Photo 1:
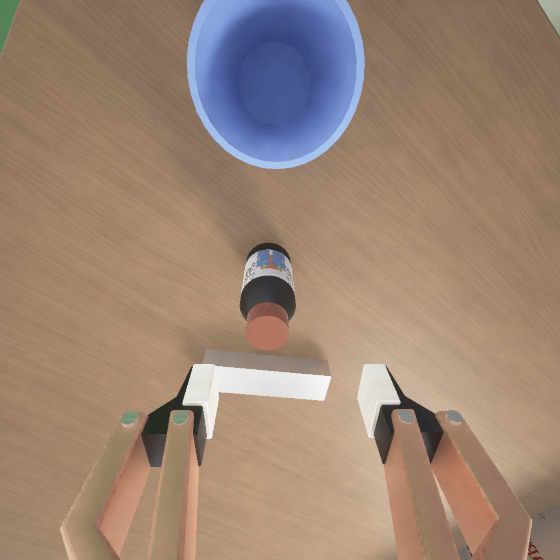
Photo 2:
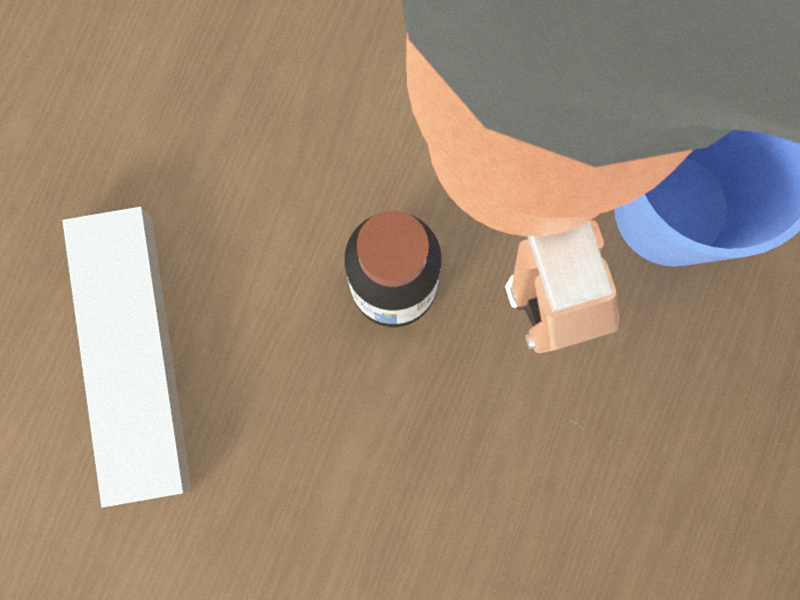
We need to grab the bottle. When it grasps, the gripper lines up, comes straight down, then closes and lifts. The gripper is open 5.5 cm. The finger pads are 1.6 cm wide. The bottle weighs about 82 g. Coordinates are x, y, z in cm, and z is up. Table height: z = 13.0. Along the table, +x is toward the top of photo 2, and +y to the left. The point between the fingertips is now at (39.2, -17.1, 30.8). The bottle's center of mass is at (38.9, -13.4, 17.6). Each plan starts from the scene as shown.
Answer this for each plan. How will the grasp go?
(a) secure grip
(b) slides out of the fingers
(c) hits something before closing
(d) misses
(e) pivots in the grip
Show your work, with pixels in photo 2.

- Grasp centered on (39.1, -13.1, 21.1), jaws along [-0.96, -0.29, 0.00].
Open fingertips: (367, 189) and (406, 316)
Their height above the table: 8.1 cm
Way in: clear.
The fingers overlap it by 2.2 cm from their tips.
Width at the pads: 3.1 cm
Once gripped, the pads press on it about 25° from head-on.
Weight: about 82 g
Center of mass: (393, 269), 0.2 cm horizontally from the middle of where it's gripped
The pads can hold that.
Answer: a

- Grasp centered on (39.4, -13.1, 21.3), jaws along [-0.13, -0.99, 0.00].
Open fingertips: (320, 235) and (454, 253)
Their height above the table: 8.3 cm
Way in: clear.
The fingers overlap it by 2.0 cm from their tips.
Width at the pads: 2.9 cm
Once gripped, the pads press on it about 15° from head-on.
Weight: about 82 g
Center of mass: (393, 269), 0.4 cm horizontally from the middle of where it's gripped
The pads can hold that.
Answer: a

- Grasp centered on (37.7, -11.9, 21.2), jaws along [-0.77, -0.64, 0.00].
Open fingertips: (313, 233) and (398, 335)
Their height above the table: 8.2 cm
Way in: clear.
The fingers overlap it by 2.1 cm from their tips.
They meet a corner or a slope.
That's too steep for friction to hold.
Answer: b

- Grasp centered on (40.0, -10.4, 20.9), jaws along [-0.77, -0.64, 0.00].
Open fingertips: (279, 181) and (363, 282)
Their height above the table: 7.9 cm
Way in: a finger hits the bottle at (384, 279).
Answer: c

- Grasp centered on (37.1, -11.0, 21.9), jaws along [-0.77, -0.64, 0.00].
Open fingertips: (290, 244) and (377, 349)
Their height above the table: 8.9 cm
Way in: clear.
Between the pads: nothing. They close 0.8 cm to the side of it.
Answer: d
